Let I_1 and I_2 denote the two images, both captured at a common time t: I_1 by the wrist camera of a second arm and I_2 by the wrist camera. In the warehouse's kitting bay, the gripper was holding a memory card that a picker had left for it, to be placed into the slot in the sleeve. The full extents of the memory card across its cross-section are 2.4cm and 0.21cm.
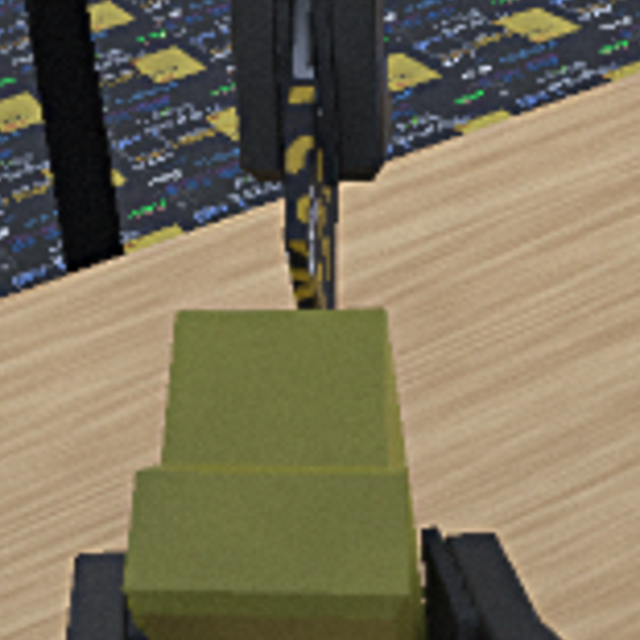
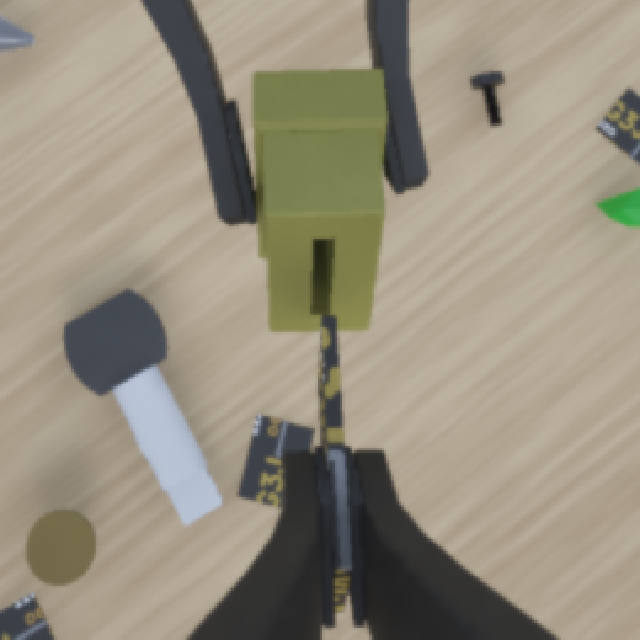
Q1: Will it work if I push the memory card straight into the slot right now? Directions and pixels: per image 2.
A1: Yes. It's lined up and straight, so guide it straight in.
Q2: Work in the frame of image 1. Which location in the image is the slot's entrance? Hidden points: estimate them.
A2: (305, 434)
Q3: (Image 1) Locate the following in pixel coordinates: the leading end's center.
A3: (309, 319)
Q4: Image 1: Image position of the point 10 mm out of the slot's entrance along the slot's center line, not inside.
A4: (309, 333)
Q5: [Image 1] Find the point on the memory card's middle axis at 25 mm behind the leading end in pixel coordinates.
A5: (316, 105)
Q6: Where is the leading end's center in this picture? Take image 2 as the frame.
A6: (326, 350)
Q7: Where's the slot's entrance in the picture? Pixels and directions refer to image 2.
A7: (322, 278)
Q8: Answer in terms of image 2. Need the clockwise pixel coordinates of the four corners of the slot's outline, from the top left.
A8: (313, 238), (335, 238), (330, 314), (310, 315)
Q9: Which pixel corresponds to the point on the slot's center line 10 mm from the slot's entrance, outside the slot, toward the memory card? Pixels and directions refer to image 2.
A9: (325, 341)
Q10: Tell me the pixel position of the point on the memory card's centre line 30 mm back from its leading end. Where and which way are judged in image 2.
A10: (339, 575)
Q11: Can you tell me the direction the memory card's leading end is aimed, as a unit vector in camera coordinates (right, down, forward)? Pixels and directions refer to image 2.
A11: [-0.02, -0.78, 0.63]
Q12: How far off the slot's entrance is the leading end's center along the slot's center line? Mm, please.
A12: 11.4 mm
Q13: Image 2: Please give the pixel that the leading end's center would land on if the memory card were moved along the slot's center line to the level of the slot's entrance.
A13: (322, 278)
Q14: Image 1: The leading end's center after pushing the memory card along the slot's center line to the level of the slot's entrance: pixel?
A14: (305, 434)
